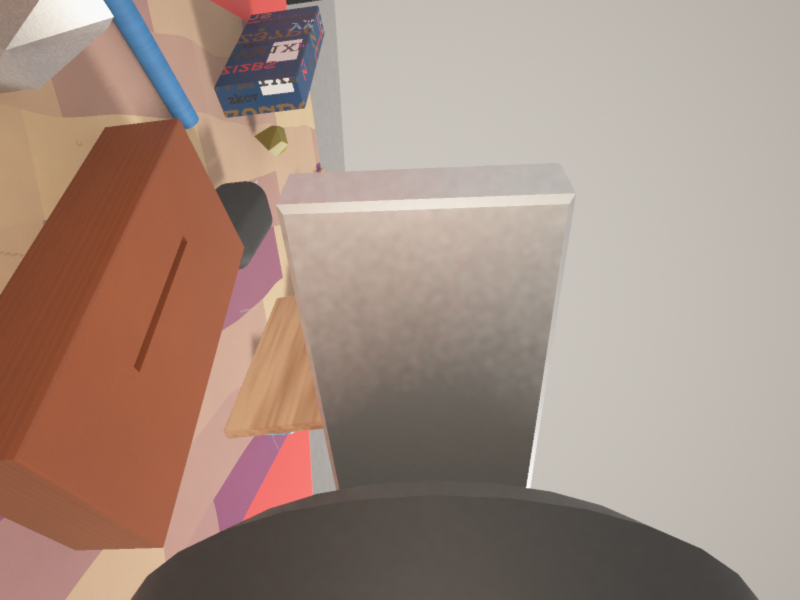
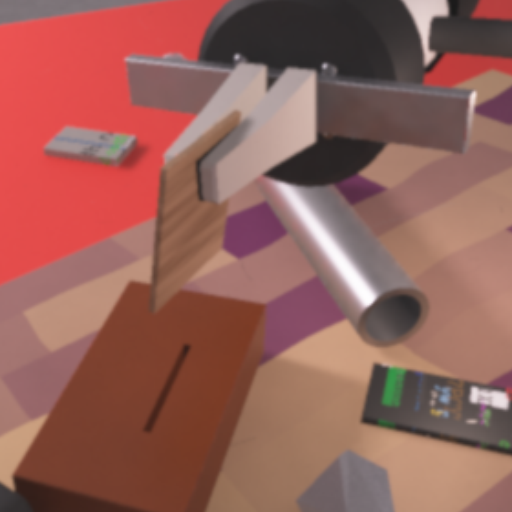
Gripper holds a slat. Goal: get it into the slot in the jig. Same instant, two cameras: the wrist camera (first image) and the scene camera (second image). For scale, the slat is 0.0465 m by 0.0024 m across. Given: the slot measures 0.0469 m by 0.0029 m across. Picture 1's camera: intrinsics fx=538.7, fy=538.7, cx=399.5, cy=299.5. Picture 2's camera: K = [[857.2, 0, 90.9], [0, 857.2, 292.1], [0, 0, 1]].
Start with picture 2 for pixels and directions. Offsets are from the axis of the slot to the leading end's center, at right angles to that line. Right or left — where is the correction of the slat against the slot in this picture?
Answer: Left
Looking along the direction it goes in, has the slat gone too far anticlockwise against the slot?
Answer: No
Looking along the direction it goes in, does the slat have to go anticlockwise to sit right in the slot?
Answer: Yes
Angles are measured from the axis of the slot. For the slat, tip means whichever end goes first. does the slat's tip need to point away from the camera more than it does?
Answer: no
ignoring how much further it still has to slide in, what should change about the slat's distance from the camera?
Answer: make it closer
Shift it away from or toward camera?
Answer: Toward
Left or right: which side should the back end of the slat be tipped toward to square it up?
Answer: Left
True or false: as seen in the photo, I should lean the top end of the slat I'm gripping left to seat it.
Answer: True
